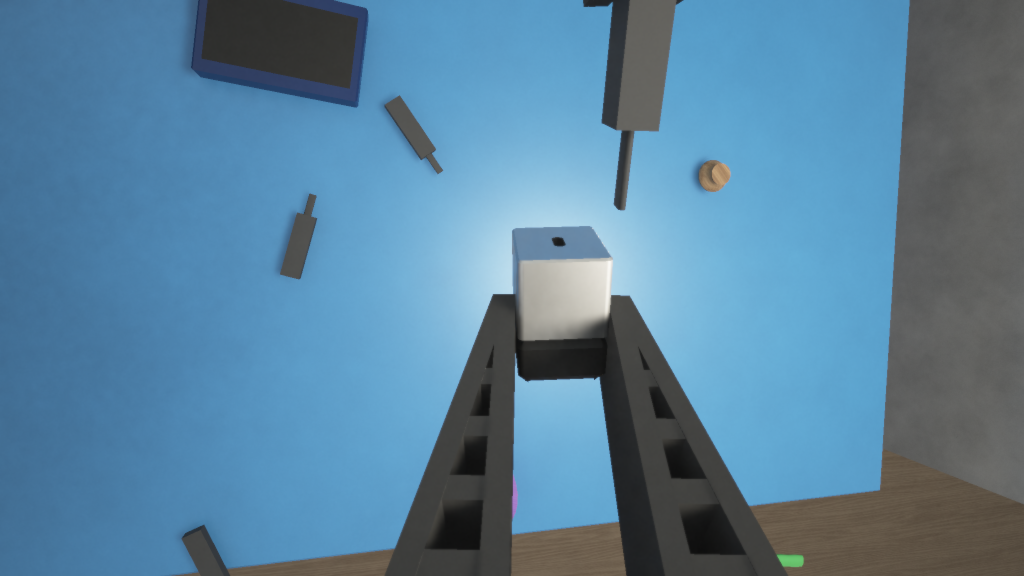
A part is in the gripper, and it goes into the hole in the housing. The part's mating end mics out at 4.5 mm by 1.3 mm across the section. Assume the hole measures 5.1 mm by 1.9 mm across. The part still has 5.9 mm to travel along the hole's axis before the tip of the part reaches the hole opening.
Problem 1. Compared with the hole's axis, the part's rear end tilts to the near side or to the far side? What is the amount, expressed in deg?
Far side, 1°

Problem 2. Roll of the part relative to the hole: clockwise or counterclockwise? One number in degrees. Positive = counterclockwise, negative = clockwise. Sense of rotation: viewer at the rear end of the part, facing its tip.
0

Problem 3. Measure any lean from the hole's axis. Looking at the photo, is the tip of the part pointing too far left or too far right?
It's pointing too far left.

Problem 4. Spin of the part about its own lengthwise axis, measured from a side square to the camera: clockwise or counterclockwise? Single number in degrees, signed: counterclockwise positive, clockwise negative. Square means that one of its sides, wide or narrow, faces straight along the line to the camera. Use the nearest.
15

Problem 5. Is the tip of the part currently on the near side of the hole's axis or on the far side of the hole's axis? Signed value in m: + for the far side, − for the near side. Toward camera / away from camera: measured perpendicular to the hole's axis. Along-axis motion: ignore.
0.002

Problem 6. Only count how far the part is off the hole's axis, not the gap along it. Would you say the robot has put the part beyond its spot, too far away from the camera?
Yes

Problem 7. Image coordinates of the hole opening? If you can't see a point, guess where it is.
(558, 241)

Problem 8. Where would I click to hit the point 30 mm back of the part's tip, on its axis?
(641, 14)

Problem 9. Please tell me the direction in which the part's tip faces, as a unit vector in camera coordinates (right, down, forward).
[-0.03, 0.92, 0.39]

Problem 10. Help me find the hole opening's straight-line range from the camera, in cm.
9.4 cm

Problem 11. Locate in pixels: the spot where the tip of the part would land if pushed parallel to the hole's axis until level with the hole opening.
(617, 239)
